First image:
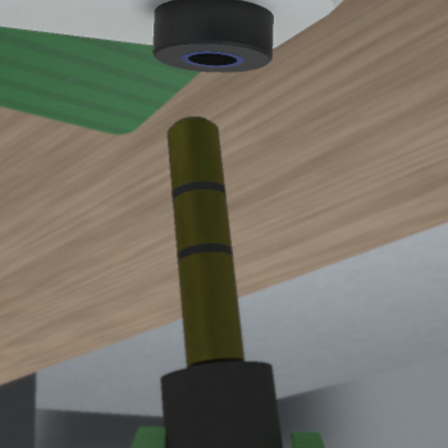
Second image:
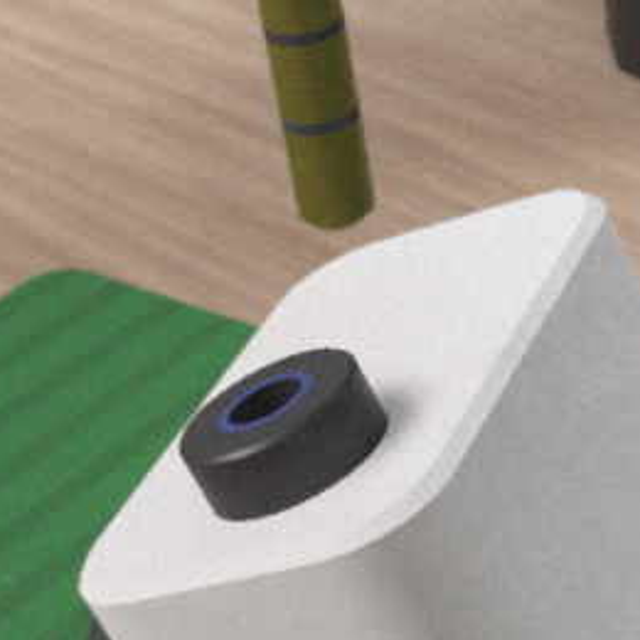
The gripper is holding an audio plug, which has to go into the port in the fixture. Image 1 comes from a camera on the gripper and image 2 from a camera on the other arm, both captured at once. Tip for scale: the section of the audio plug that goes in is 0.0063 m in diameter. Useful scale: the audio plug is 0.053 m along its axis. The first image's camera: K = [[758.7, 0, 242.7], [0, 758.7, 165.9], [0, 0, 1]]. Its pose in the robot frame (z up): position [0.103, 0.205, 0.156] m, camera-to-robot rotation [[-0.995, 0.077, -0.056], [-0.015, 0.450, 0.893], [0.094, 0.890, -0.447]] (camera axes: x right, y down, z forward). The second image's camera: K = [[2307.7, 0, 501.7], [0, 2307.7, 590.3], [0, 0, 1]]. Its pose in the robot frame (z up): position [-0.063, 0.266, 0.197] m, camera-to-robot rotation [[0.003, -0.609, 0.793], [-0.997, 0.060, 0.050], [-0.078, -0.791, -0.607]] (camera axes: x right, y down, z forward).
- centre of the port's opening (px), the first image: (212, 59)
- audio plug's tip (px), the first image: (192, 125)
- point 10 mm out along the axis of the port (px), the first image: (209, 129)
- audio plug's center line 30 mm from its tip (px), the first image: (216, 373)
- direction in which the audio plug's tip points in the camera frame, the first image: [-0.11, -0.90, 0.41]
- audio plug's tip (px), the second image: (338, 216)
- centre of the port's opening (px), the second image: (265, 401)
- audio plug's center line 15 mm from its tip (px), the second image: (307, 46)
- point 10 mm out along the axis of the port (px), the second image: (207, 301)
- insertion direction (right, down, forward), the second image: [0.42, 0.78, 0.45]
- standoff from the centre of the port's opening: 11.5 mm
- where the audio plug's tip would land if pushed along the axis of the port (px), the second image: (401, 335)
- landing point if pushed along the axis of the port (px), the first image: (195, 33)

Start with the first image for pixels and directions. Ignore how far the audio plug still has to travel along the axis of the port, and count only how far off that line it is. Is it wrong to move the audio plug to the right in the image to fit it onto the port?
No

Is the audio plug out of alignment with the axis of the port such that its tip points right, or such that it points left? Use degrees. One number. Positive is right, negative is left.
-7

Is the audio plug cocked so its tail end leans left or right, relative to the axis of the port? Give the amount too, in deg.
right, 7 degrees

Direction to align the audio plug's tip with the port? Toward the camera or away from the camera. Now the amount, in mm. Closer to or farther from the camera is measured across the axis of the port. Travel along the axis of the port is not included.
away, 12.6 mm

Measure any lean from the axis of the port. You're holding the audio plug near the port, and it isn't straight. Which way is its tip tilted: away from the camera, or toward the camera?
away
